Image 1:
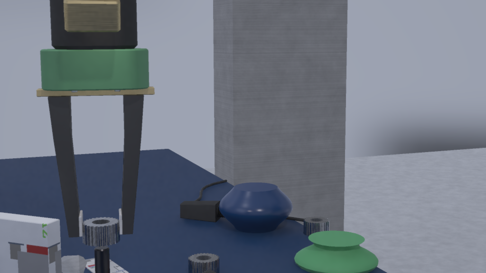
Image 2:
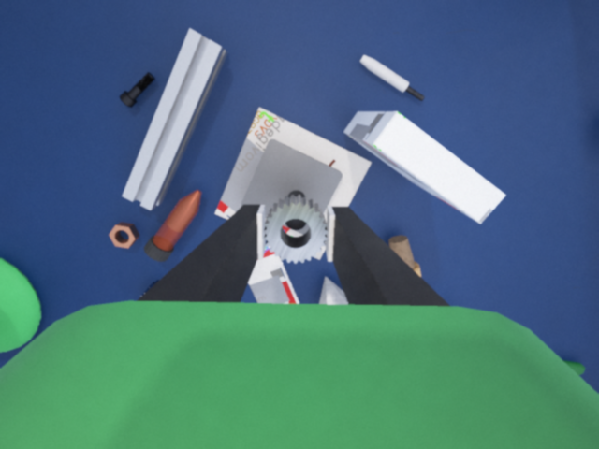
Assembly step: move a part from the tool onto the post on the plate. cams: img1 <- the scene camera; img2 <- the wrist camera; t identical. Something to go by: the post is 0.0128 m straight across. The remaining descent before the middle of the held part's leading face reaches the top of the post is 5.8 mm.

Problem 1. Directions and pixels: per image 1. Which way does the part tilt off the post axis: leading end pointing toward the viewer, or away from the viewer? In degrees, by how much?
0.0°
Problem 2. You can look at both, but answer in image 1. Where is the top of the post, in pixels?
(101, 247)
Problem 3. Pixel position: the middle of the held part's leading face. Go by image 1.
(101, 241)
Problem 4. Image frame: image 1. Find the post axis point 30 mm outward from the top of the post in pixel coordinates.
(100, 213)
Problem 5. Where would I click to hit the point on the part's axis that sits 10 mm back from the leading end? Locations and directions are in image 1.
(101, 229)
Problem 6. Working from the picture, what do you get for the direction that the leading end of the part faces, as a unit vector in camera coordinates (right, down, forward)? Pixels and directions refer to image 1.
[0.00, 0.99, 0.14]
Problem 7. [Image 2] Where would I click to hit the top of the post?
(296, 219)
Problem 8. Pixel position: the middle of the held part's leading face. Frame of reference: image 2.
(295, 223)
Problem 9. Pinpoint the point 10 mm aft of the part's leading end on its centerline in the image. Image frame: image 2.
(295, 229)
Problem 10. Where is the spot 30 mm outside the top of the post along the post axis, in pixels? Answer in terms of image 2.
(295, 238)
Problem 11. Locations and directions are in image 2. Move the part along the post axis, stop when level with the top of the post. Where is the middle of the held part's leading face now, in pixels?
(296, 219)
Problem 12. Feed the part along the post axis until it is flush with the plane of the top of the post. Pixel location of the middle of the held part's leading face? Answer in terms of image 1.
(101, 247)
